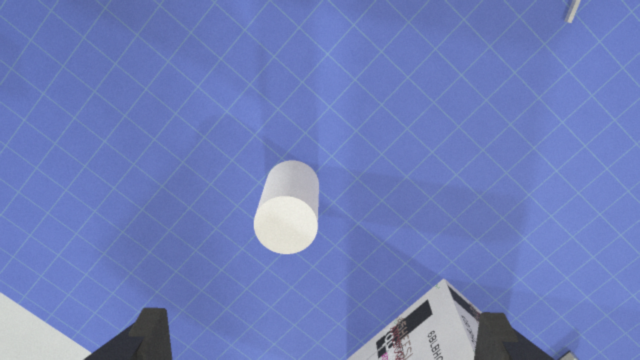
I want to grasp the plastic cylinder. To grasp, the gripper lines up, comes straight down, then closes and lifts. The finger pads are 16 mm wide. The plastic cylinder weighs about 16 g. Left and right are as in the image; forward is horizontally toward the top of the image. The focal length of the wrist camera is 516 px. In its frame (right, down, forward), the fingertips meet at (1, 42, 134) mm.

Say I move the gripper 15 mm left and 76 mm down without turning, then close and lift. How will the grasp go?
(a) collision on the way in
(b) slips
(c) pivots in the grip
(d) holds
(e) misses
d

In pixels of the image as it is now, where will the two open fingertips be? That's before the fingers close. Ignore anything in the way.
(187, 215) and (386, 217)
